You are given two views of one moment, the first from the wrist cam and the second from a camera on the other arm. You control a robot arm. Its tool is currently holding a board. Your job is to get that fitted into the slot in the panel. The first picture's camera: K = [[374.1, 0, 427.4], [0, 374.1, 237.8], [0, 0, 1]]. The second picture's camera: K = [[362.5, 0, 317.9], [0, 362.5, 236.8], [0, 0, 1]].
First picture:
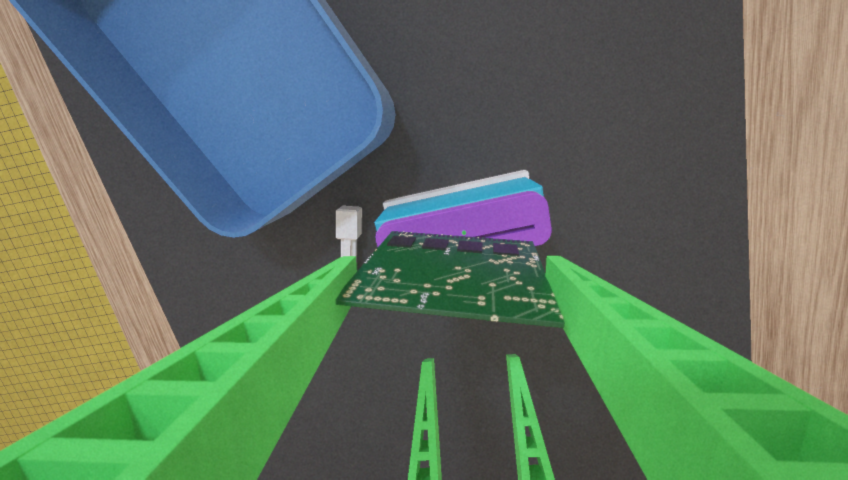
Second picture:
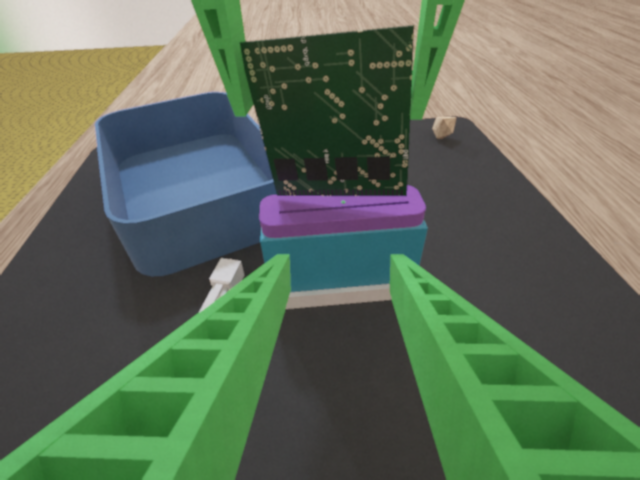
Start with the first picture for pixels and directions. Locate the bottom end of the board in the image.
[460, 237]
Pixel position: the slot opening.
[465, 240]
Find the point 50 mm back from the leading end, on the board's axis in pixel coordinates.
[450, 283]
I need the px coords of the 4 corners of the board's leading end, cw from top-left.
[394, 230], [530, 240], [529, 244], [394, 234]
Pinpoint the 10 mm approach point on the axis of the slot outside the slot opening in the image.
[466, 246]
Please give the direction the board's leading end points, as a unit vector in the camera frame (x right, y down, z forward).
[0.15, -0.29, 0.94]
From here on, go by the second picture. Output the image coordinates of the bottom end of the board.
[339, 195]
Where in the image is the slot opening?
[344, 207]
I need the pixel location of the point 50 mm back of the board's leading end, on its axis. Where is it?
[327, 91]
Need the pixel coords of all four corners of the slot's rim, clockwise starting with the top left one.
[280, 211], [407, 201], [408, 203], [280, 213]
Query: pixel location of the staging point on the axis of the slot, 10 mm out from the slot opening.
[344, 190]
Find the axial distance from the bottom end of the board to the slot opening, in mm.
5 mm
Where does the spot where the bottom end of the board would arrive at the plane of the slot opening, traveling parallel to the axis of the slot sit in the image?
[339, 203]
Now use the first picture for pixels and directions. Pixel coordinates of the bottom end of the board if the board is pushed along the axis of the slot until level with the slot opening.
[460, 234]
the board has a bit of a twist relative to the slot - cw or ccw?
cw
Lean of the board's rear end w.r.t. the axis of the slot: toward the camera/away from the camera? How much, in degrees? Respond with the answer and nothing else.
away, 1°
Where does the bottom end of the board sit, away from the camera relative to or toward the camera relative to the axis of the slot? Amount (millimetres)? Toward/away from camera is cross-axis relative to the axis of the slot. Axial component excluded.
toward, 3 mm
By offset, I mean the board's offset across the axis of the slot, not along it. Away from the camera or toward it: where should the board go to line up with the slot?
Away from it
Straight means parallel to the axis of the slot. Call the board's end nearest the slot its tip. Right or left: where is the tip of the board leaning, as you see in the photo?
right
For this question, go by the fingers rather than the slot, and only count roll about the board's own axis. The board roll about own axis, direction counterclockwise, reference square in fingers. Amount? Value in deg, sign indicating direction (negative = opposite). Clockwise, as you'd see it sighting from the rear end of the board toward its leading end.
-3
